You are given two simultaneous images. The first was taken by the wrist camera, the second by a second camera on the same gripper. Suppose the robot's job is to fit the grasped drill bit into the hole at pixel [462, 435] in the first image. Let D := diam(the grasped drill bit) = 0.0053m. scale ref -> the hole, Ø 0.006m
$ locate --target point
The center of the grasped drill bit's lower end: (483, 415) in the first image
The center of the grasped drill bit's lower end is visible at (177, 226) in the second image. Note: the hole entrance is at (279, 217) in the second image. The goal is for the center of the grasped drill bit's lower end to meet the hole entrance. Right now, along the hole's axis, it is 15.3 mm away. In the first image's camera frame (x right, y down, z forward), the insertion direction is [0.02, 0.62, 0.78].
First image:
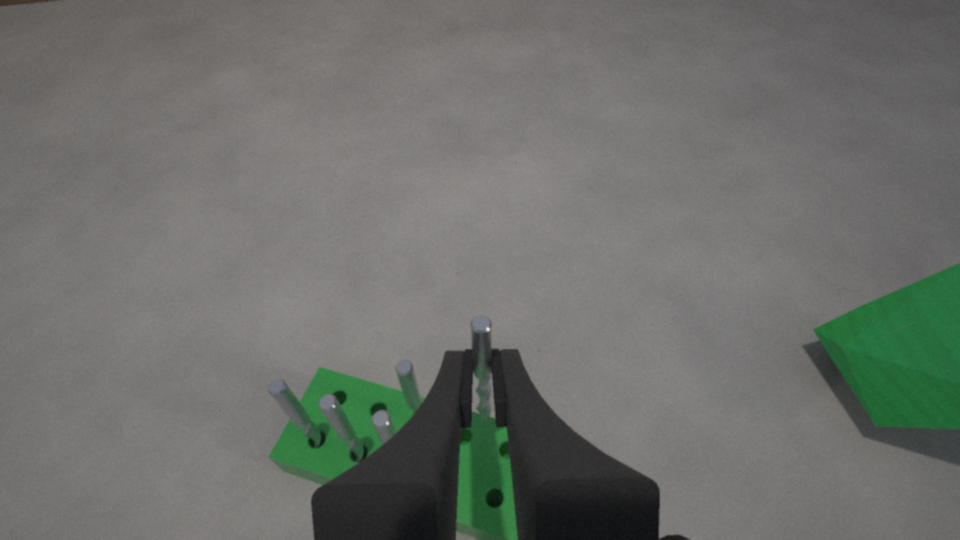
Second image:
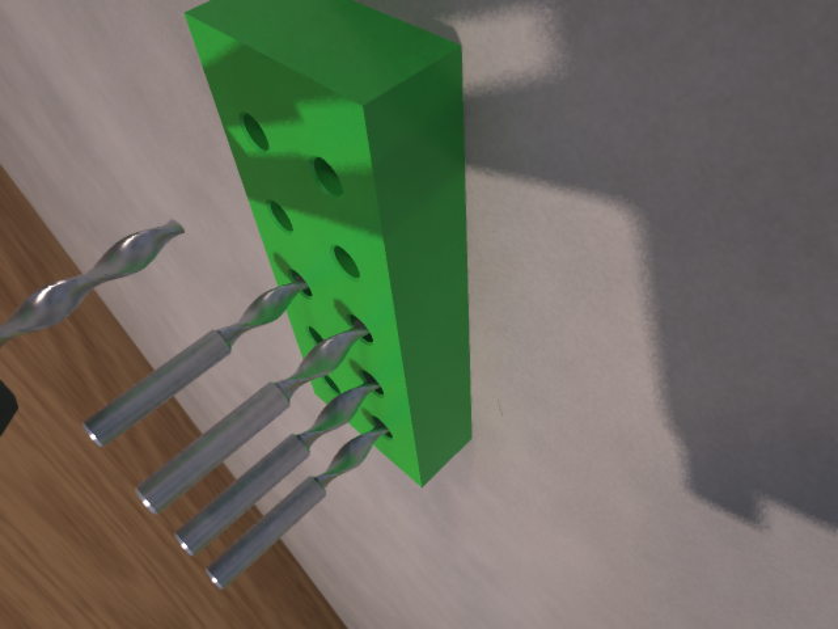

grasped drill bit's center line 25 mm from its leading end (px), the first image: (482, 382)
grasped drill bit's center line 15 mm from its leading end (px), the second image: (88, 281)
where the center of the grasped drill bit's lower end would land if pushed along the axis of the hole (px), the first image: (483, 432)

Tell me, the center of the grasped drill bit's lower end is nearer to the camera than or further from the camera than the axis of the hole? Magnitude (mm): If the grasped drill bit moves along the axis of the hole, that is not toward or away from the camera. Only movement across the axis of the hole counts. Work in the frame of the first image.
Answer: further, 0.6 mm
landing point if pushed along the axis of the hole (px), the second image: (257, 176)
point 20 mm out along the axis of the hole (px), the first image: (460, 413)

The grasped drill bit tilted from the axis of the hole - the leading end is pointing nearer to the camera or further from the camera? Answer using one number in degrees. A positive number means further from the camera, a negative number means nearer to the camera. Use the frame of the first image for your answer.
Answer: 0

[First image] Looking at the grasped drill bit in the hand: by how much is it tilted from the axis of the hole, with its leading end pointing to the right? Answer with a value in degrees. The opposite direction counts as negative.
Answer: 0
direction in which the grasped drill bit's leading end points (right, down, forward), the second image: [0.70, -0.58, 0.42]

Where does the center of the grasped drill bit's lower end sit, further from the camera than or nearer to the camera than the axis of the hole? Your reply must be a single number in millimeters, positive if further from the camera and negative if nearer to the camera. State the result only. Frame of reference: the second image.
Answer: -1.9
